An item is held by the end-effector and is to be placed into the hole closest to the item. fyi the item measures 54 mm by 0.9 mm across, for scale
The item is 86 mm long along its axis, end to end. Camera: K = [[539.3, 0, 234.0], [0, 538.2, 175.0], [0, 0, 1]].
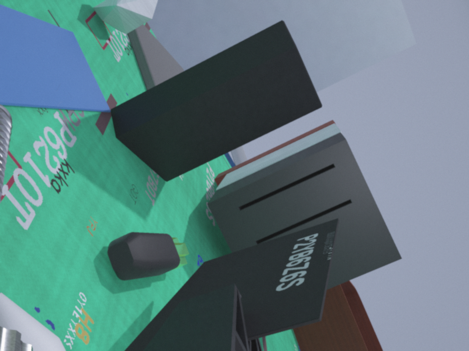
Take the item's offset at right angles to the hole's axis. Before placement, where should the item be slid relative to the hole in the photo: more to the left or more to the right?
It should be slid more to the right.
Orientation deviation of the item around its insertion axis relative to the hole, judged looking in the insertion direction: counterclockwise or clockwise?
clockwise
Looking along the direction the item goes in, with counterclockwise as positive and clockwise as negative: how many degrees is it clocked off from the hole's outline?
-4°
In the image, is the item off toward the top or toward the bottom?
Bottom
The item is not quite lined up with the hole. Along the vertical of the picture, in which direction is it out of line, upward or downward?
Downward
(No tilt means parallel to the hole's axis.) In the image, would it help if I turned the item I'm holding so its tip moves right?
No
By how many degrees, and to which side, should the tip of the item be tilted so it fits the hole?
7° to the left
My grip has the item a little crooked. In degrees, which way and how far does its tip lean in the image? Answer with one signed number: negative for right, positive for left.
-7°
